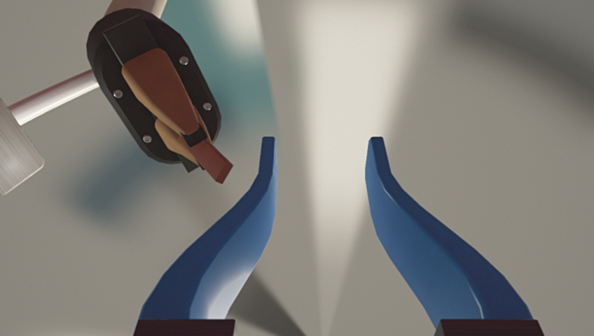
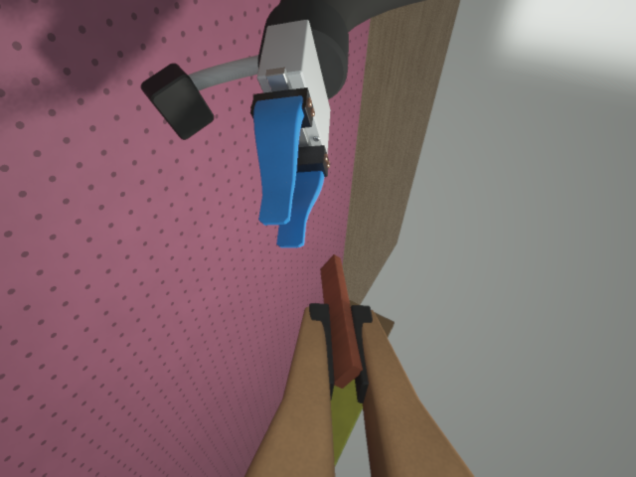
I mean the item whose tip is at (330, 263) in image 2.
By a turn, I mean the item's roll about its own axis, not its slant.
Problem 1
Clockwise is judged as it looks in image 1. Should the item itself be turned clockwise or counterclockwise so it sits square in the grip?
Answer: Clockwise
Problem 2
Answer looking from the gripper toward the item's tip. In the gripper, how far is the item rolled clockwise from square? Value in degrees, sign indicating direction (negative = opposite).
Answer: 32
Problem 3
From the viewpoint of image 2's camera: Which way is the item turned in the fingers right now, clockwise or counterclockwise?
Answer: Clockwise
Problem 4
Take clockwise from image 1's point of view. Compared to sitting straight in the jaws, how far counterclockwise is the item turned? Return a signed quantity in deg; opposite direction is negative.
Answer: 32
